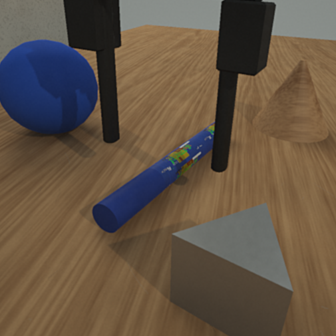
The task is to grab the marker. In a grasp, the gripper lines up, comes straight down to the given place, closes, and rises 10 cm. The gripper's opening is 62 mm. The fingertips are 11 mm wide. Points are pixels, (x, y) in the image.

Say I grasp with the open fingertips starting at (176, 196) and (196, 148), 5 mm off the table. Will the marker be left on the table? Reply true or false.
true
